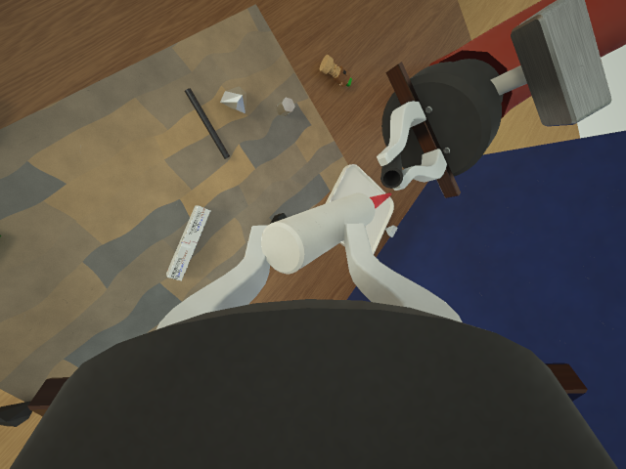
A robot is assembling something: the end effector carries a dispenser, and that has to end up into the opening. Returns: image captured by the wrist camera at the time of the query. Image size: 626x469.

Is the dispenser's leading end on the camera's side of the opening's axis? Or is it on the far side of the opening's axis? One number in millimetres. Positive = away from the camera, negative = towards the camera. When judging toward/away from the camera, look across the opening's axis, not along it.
10.5
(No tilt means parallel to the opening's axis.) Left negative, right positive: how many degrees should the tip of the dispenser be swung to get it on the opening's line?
-16°
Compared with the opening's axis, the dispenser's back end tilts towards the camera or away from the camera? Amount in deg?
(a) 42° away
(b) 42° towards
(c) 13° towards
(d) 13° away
c
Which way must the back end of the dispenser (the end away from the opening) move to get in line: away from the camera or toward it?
Away from the camera
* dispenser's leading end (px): [390, 194]
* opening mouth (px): [391, 178]
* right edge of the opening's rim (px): [400, 177]
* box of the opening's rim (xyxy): [383, 170, 400, 186]
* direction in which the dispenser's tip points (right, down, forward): [0.52, -0.26, 0.81]
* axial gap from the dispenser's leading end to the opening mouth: 0.5 mm
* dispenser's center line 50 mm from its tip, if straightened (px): [389, 230]
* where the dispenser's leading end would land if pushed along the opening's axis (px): [390, 193]
